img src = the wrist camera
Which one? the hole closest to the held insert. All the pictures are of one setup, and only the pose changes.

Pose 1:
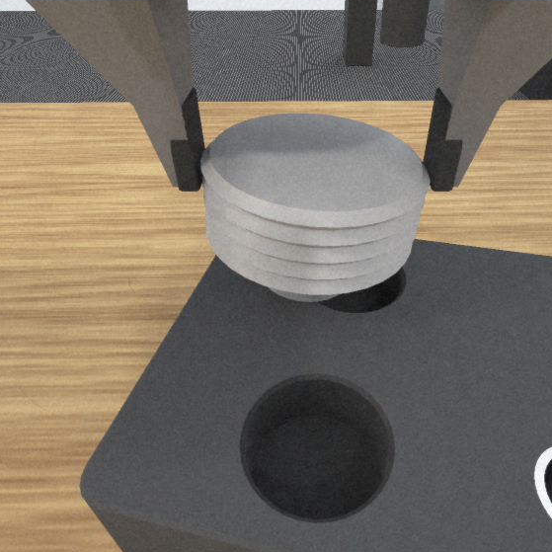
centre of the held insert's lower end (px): (305, 268)
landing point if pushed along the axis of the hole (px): (305, 274)

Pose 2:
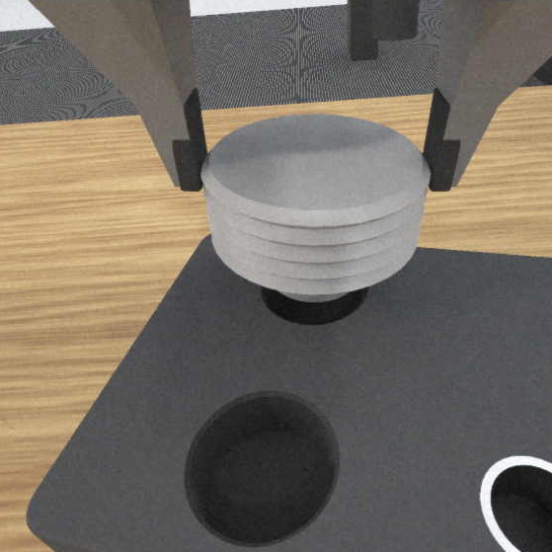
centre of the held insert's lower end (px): (314, 269)
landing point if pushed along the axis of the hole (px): (314, 277)
